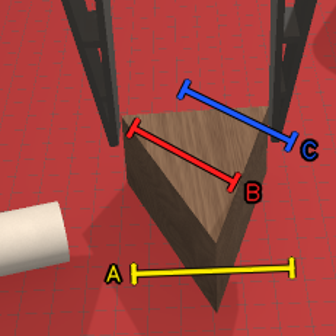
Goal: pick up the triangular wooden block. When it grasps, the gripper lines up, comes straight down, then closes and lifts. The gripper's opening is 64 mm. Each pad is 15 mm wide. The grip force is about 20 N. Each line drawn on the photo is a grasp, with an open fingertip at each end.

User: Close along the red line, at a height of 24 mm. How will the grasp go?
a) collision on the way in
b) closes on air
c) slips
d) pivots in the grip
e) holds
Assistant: a
